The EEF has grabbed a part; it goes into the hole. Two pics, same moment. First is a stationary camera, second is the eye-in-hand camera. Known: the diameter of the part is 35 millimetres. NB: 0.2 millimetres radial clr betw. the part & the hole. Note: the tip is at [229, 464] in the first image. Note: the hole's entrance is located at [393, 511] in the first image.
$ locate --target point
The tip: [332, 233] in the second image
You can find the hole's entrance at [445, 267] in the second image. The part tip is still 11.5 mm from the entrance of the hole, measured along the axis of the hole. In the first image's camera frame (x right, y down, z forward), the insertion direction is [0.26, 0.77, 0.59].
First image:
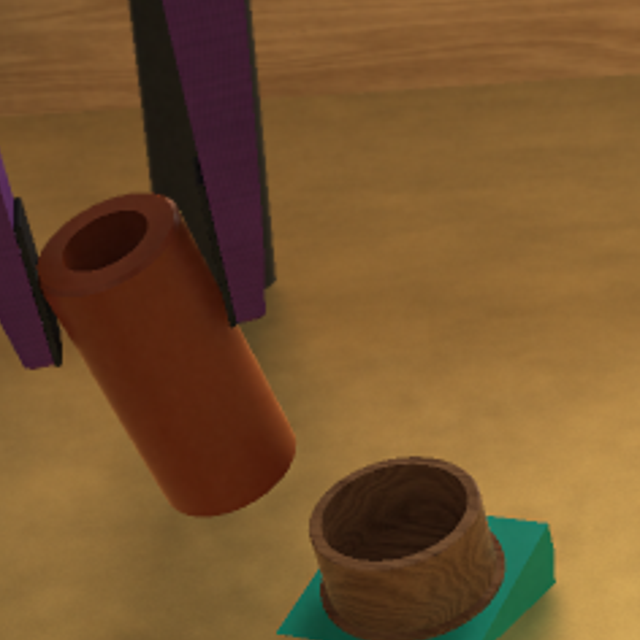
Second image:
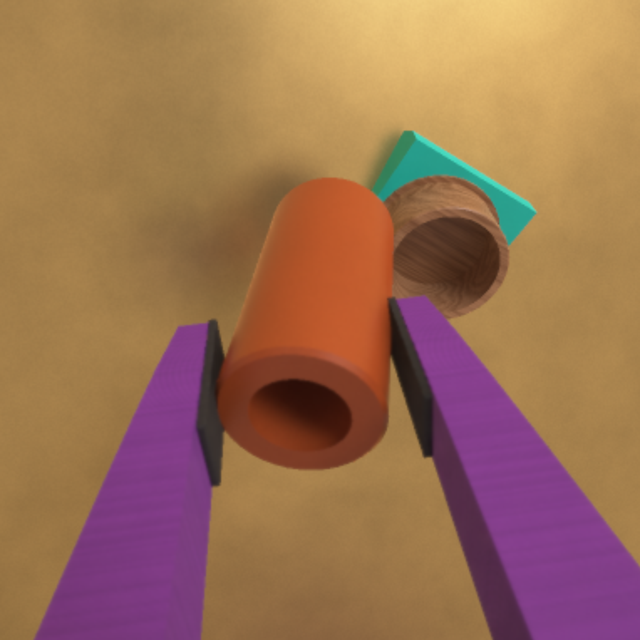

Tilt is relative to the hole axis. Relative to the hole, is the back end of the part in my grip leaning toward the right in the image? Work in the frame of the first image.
No
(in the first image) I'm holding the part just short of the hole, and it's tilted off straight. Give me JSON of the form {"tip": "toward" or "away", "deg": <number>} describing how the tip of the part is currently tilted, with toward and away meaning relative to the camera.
{"tip": "away", "deg": 3}
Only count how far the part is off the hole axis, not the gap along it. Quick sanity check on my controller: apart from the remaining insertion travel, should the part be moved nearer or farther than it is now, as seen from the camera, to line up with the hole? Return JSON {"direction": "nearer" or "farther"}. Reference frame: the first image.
{"direction": "nearer"}
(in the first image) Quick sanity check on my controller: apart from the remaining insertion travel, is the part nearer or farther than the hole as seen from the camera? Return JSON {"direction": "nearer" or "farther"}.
{"direction": "farther"}
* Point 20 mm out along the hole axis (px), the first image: [374, 445]
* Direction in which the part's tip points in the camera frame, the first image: [0.38, 0.69, 0.62]
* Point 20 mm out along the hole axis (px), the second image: [457, 300]
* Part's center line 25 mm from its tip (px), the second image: [323, 283]
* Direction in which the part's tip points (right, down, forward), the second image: [0.09, -0.61, 0.79]
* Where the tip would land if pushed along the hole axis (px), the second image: [331, 216]
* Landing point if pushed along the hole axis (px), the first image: [241, 499]
